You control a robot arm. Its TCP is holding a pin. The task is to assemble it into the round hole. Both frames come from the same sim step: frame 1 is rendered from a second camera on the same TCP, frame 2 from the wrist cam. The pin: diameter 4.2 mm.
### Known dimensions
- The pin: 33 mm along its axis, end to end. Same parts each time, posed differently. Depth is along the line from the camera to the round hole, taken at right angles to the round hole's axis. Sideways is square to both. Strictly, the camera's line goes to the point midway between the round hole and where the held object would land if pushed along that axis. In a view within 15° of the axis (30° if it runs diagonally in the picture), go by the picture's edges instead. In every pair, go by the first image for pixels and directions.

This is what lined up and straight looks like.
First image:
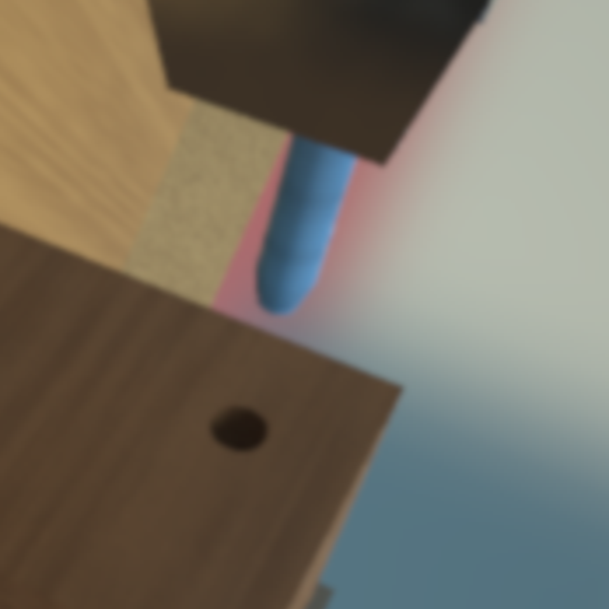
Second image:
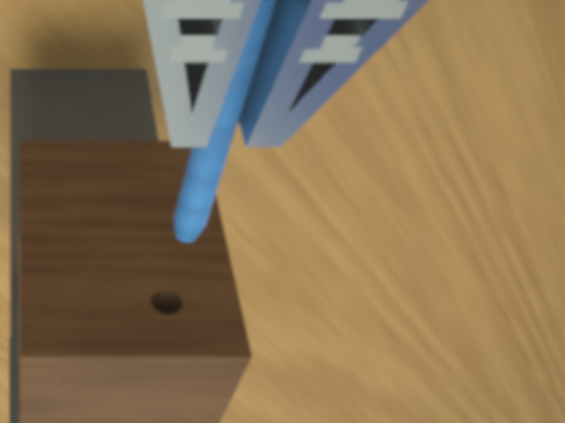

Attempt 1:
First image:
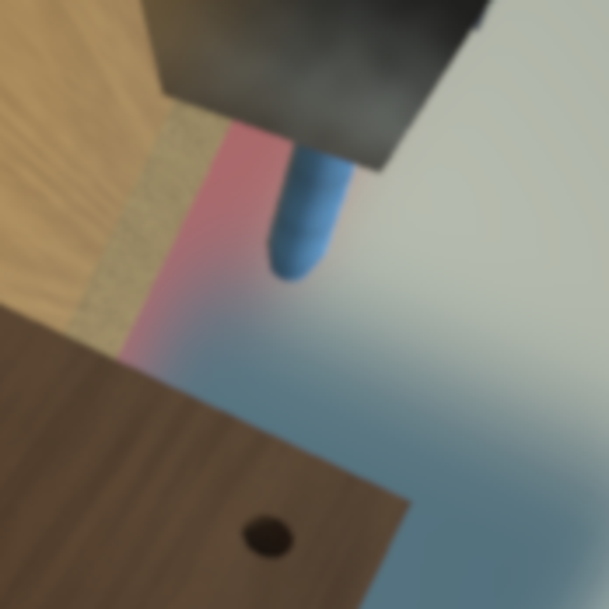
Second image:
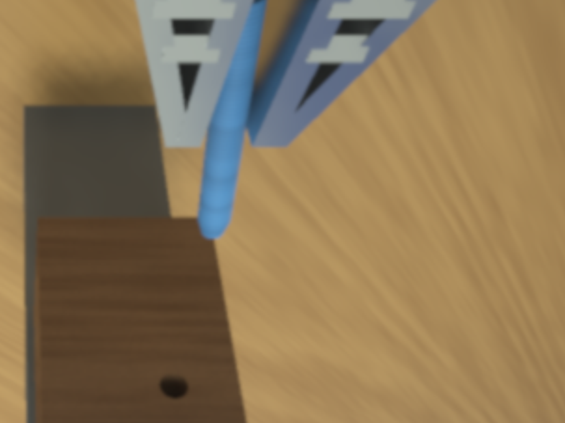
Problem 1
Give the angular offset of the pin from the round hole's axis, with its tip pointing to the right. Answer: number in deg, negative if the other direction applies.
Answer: +3
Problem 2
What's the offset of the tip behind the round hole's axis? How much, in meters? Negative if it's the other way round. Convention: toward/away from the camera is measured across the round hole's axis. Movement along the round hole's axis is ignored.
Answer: +0.0007
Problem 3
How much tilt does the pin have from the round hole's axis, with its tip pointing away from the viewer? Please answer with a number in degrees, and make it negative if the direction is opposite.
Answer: +8
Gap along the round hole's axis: 0.0299 m
